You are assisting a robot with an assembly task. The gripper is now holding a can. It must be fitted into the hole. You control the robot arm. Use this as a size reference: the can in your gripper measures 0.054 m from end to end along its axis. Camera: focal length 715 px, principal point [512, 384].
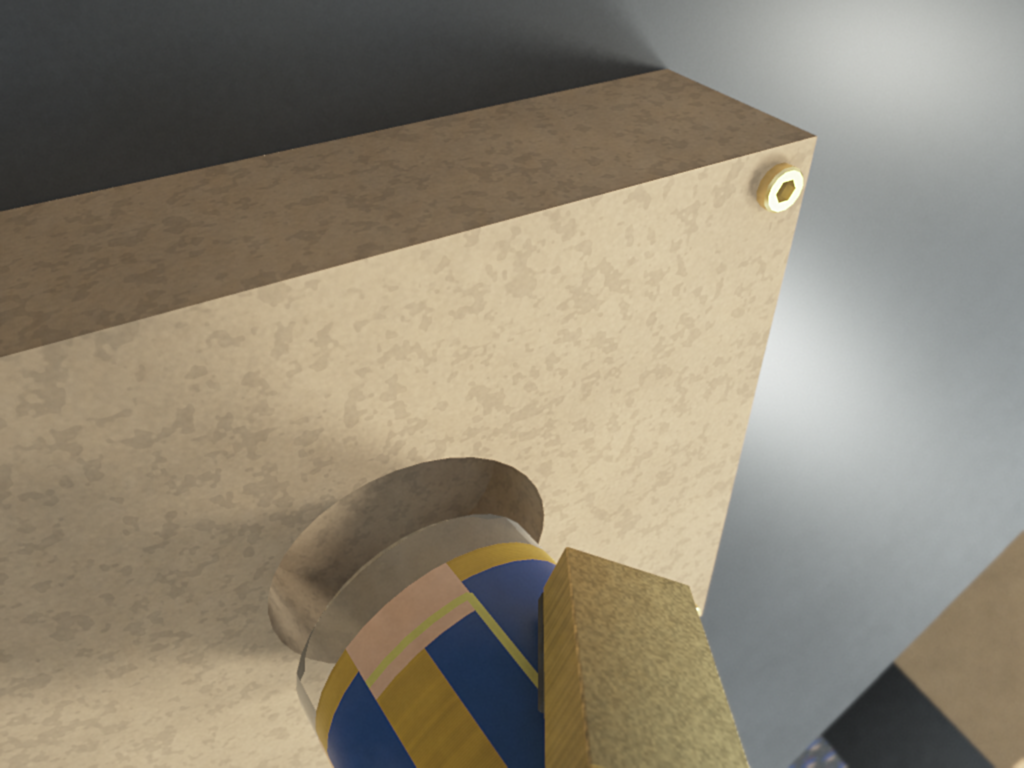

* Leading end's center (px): [419, 613]
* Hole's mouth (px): [417, 568]
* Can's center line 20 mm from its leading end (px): [499, 725]
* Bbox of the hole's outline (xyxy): [269, 457, 543, 663]
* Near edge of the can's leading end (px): [387, 547]
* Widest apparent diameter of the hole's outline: 298 px
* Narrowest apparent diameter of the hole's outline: 172 px
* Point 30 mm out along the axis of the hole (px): [503, 754]
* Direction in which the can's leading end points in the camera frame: [-0.59, -0.49, 0.64]
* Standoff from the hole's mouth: 0.67 cm
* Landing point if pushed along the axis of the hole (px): [403, 578]
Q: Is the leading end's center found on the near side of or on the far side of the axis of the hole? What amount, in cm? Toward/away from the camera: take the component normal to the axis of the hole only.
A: Far side, 0.07 cm
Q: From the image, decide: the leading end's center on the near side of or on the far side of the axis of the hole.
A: Far side
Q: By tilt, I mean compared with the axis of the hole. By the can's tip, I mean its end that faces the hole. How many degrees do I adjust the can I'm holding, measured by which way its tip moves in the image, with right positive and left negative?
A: 10°
